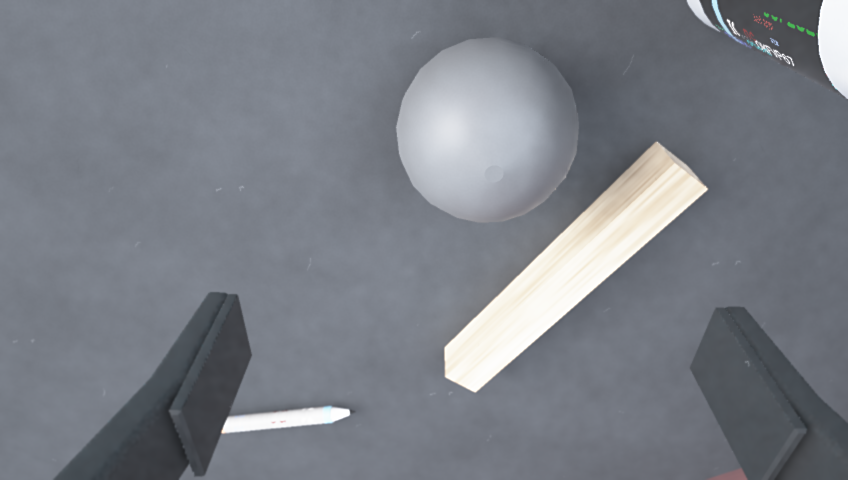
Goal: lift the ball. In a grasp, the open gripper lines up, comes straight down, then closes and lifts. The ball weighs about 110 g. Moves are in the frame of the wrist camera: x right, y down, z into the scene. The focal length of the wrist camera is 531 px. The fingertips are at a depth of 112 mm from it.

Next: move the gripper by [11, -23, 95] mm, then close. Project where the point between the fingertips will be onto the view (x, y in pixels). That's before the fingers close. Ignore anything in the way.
[478, 230]

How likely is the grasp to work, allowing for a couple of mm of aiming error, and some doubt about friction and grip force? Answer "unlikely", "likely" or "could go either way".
unlikely
